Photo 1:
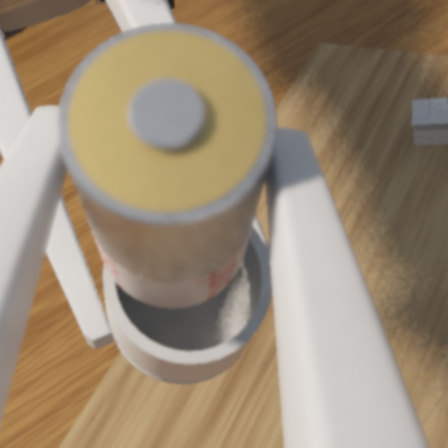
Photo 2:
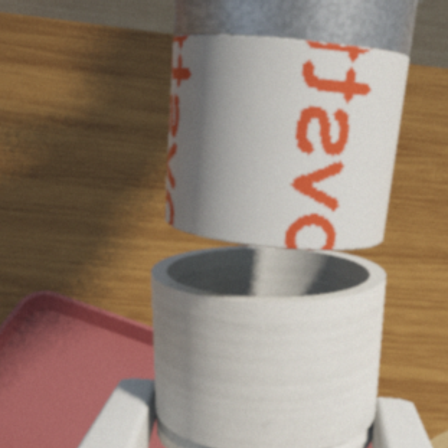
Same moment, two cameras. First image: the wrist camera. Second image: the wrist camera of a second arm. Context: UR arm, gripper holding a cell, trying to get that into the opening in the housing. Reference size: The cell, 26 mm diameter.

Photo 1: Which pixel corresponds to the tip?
[172, 232]

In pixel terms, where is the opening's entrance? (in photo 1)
[188, 274]

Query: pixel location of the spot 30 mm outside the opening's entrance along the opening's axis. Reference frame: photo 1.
[200, 216]

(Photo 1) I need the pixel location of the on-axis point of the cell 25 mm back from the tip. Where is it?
[170, 185]

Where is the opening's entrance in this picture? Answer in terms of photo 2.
[268, 269]

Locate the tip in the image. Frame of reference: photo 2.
[273, 229]

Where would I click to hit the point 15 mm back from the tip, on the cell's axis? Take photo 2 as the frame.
[286, 97]

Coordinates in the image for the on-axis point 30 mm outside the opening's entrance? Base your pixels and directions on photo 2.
[273, 17]

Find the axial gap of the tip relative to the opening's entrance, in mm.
6.4

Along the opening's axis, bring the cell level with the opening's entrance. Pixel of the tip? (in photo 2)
[272, 282]

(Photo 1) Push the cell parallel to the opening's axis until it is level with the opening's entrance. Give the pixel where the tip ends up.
[171, 244]

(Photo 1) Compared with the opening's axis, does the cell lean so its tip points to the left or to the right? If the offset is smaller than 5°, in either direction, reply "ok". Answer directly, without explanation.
ok

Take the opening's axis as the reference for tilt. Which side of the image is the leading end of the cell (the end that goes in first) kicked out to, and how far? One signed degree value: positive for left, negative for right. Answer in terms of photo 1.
-3°

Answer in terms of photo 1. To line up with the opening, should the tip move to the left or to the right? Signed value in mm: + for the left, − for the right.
-3.9

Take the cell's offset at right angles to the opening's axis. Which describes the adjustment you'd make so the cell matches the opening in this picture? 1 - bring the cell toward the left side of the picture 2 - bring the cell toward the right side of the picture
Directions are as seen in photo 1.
2

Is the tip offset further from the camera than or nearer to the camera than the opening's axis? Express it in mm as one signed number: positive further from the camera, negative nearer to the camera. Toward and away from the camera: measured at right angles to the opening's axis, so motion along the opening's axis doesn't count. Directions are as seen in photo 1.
4.9

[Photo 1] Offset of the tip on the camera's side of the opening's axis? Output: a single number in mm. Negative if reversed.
-4.9

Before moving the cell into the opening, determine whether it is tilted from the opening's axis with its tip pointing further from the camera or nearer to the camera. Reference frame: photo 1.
Further

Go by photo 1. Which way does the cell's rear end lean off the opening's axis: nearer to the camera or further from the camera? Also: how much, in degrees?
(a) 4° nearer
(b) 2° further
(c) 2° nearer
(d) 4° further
a

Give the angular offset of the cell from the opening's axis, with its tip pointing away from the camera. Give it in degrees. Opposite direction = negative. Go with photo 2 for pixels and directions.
-2

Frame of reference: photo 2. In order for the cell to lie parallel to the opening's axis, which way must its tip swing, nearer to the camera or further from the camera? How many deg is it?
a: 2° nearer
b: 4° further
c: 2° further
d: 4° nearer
c
